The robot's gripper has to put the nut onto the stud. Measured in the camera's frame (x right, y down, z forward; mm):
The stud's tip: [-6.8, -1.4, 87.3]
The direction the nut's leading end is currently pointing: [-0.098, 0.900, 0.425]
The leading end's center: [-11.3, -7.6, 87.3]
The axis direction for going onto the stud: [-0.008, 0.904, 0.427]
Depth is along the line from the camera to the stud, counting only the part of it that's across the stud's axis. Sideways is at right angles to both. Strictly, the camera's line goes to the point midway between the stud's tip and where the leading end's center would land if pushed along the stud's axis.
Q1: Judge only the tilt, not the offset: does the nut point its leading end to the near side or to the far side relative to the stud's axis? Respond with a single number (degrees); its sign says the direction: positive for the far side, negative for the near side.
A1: 1
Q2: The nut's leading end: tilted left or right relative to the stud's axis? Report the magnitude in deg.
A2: 5° left
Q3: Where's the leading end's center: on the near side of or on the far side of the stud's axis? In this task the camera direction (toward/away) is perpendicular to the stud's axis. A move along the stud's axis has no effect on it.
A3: far side
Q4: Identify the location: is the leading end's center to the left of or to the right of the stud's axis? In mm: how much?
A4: 4 mm left
